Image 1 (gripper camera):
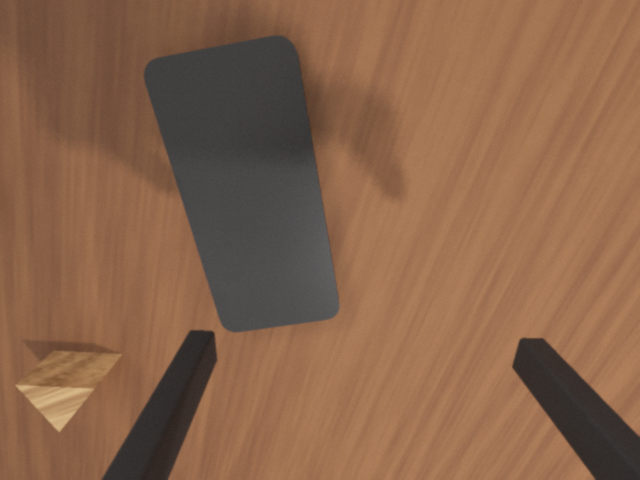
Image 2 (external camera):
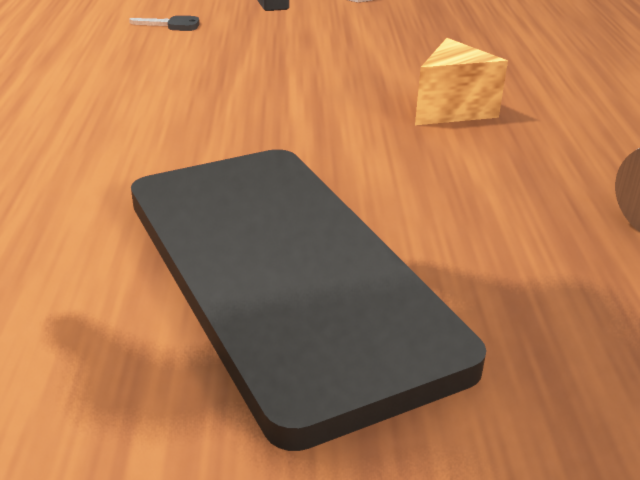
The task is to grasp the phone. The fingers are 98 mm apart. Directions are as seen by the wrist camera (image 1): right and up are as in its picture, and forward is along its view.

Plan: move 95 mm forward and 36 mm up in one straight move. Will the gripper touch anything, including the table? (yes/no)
yes

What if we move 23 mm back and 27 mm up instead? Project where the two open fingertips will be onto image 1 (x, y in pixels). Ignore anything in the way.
(189, 269) and (564, 278)

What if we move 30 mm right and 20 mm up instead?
(307, 284) and (604, 291)

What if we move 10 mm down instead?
(216, 375) and (514, 381)

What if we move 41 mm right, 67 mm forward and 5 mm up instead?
(333, 296) and (521, 301)

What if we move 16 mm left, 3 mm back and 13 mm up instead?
(163, 307) and (469, 314)

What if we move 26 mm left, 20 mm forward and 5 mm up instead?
(166, 316) and (419, 322)

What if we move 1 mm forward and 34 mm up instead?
(217, 240) and (512, 248)

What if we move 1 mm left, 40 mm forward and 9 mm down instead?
(241, 337) and (461, 342)
